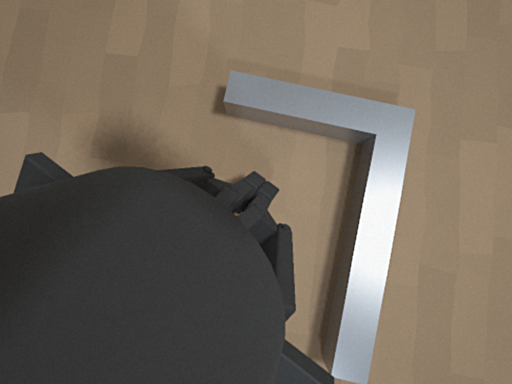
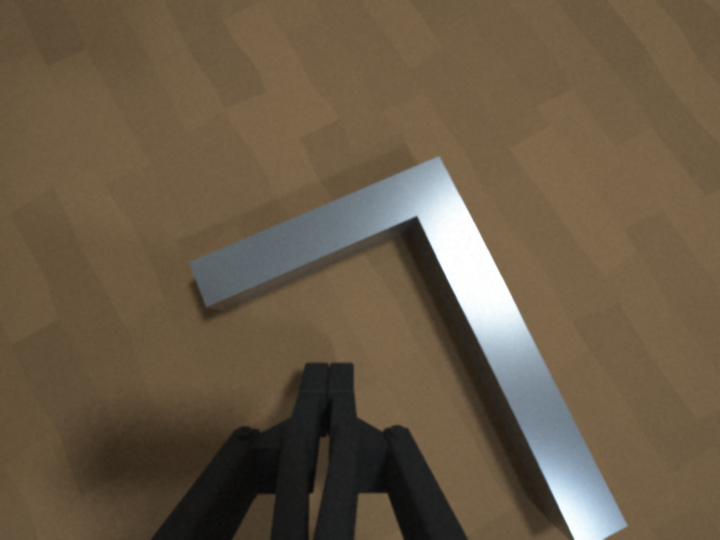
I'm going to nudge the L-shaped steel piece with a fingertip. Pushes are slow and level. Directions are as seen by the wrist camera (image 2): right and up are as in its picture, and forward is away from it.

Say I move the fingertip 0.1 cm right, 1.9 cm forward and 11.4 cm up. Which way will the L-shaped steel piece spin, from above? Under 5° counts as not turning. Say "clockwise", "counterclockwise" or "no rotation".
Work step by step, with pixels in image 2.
The push goes from (329, 383) to (334, 115).
In image 2, it goes mostly up.
The center of mass is at (424, 303).
The push's line passes left of the center of mass.
Pushing up, left of the center of mass, turns it clockwise.
Answer: clockwise
